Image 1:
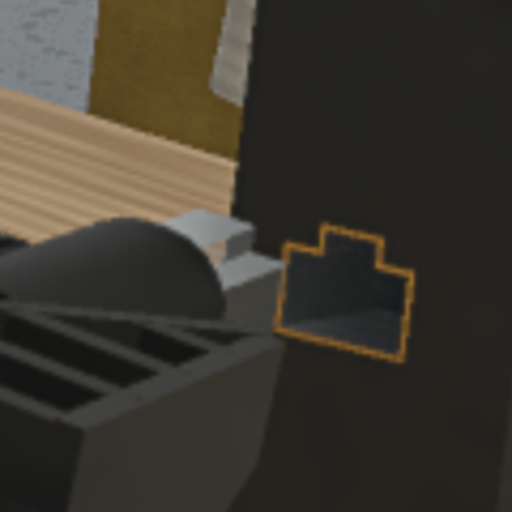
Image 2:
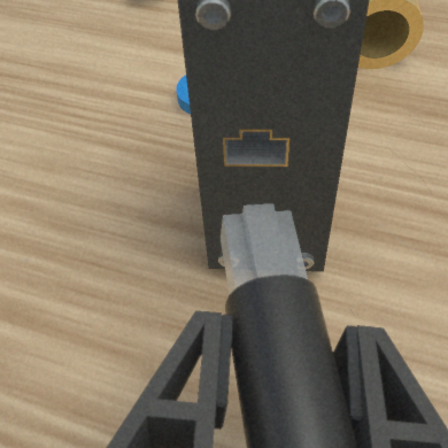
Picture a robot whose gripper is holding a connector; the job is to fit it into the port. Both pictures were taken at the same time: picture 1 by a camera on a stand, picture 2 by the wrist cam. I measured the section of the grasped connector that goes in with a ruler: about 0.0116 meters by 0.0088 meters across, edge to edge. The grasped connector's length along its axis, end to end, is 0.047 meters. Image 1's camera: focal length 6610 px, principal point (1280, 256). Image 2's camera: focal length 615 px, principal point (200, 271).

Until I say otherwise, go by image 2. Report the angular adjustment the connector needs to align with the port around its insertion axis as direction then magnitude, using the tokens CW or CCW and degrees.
CCW 7
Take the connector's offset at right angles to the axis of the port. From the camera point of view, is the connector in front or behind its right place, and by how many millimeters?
In front, 4.0 mm
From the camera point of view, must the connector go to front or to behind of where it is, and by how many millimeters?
To behind, 4.0 mm
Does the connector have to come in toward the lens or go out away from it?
out
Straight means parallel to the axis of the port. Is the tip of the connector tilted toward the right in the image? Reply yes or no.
no
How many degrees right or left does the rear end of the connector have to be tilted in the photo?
11° left.
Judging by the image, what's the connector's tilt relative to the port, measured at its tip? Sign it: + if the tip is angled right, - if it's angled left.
-11°
